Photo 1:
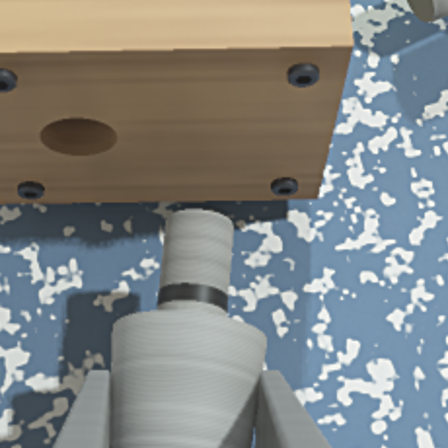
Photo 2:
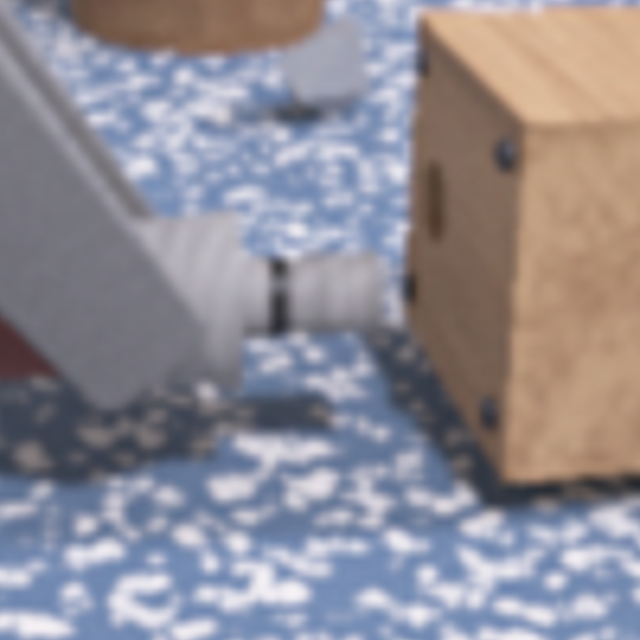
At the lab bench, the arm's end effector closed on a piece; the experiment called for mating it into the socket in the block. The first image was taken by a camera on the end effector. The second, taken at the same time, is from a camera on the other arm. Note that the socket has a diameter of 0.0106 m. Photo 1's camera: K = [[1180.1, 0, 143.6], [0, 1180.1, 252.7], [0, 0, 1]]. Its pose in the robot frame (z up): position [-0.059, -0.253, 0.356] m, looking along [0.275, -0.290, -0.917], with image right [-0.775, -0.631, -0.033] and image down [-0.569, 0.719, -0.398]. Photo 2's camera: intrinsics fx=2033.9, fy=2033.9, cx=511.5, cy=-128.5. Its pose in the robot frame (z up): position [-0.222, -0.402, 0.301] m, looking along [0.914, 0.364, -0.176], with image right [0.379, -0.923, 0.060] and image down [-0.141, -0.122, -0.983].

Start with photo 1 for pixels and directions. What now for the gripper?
Tilt the piece's back end 6° right and 2° toward the camera, pivoting on its leading end. Shift the piece 17 mm left and 4 mm toward the camera. Then guide it straight in.
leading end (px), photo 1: (199, 222)
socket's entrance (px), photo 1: (78, 137)
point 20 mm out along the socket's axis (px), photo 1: (75, 273)
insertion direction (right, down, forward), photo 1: [0.00, -0.92, 0.40]
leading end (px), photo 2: (378, 291)
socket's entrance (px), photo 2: (434, 201)
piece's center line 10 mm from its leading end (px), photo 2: (292, 295)
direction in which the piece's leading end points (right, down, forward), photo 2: [0.98, -0.01, 0.19]
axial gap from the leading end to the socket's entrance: 11 mm
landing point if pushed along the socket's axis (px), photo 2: (467, 286)
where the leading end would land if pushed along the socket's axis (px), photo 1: (198, 151)
